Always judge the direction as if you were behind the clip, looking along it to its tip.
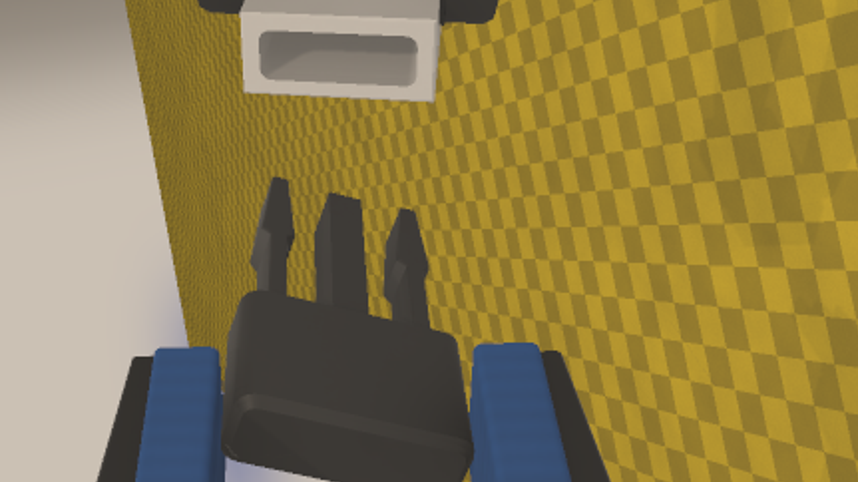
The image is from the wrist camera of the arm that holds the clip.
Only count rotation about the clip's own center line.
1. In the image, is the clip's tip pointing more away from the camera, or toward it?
away
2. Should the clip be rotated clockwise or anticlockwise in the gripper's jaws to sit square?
anticlockwise
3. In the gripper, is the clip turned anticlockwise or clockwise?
clockwise
